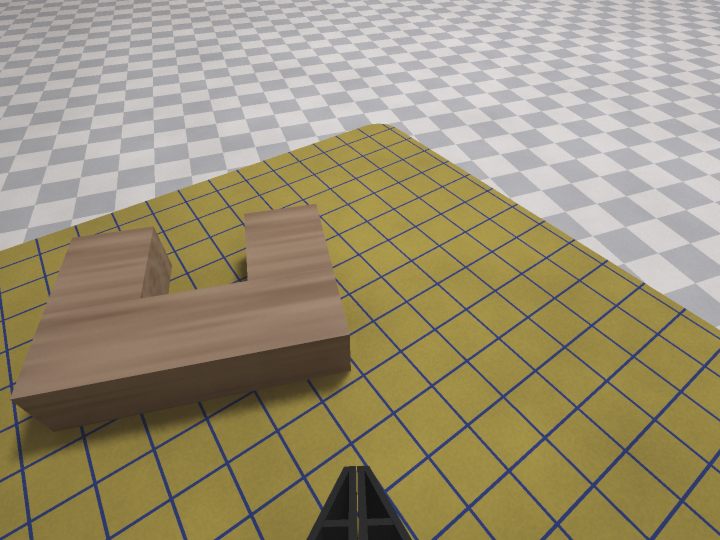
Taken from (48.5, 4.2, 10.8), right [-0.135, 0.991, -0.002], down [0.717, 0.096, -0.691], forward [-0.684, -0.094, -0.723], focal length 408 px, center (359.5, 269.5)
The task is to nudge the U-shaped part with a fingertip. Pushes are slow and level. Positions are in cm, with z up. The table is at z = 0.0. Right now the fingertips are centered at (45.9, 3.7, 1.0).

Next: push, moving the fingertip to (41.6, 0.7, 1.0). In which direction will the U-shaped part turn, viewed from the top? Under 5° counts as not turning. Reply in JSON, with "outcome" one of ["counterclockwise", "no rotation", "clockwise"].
{"outcome": "counterclockwise"}
